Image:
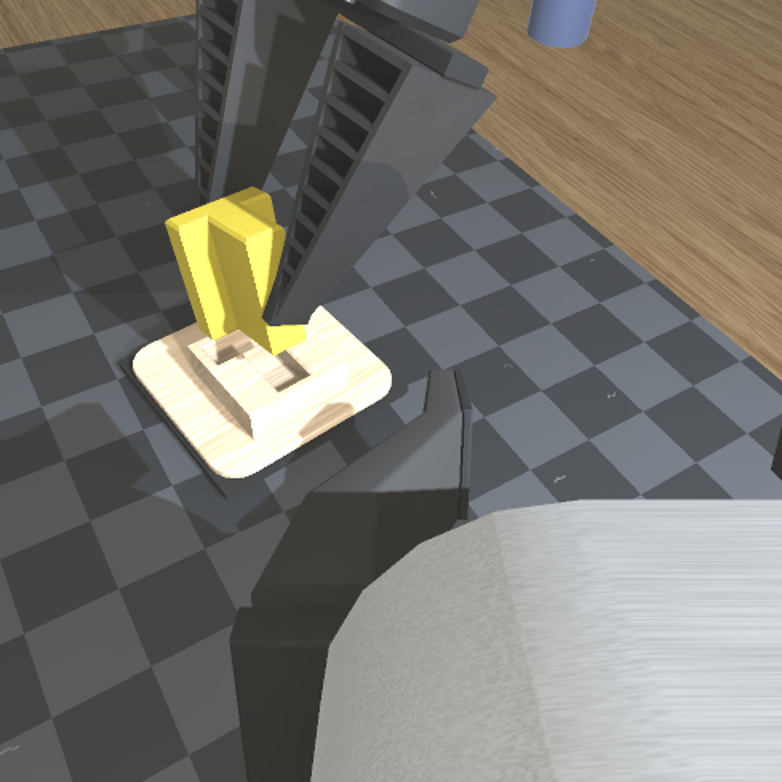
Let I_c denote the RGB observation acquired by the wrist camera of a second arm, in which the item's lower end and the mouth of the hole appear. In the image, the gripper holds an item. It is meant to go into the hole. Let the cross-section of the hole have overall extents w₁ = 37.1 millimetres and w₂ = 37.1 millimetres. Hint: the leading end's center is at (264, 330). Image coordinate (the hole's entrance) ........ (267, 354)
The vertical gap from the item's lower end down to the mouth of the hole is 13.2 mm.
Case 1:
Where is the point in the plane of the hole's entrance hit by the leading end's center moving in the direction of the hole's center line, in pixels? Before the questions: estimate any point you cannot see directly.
(267, 354)
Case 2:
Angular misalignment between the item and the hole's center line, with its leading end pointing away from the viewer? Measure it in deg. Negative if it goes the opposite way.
-11
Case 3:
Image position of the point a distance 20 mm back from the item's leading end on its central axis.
(253, 285)
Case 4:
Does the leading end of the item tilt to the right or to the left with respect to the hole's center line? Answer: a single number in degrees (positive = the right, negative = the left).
6
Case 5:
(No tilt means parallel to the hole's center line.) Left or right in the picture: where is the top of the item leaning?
Left
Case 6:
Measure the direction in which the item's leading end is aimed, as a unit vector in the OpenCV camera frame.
[0.09, 0.74, 0.67]
